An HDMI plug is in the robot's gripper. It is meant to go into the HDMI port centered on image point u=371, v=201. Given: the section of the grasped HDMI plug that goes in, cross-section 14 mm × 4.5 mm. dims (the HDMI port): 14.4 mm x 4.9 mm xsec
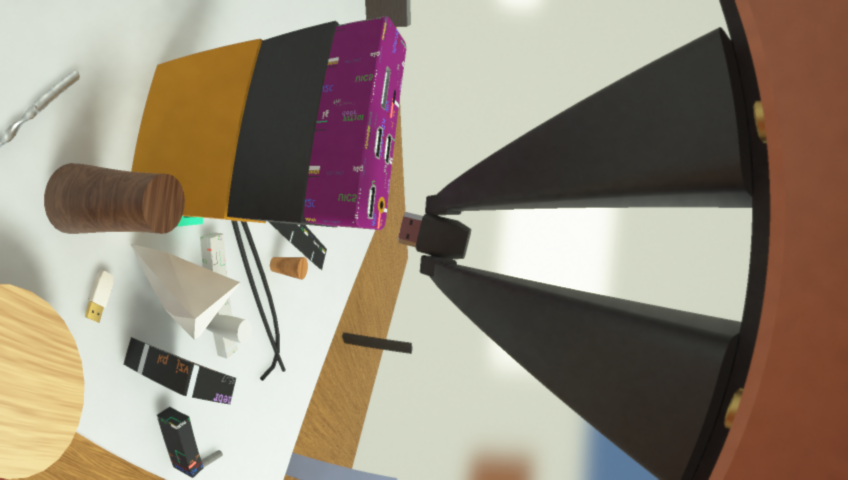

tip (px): (402, 227)
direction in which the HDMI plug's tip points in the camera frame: [-0.93, -0.24, 0.29]
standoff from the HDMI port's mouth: 18.2 mm
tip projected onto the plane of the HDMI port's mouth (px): (365, 224)
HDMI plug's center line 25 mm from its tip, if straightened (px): (458, 232)
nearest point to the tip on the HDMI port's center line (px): (407, 203)
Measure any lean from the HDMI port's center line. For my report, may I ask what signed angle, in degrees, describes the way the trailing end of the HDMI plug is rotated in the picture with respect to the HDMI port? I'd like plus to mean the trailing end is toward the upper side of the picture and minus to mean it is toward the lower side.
-9°
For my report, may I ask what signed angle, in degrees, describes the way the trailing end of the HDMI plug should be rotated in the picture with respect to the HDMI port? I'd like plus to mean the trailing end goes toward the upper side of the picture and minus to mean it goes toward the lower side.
+9°
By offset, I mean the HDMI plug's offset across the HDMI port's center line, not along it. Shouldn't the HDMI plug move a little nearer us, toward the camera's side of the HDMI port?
No
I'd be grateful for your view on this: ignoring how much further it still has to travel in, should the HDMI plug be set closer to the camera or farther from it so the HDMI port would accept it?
farther
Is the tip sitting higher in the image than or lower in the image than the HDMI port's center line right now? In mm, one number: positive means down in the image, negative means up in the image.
+10.6
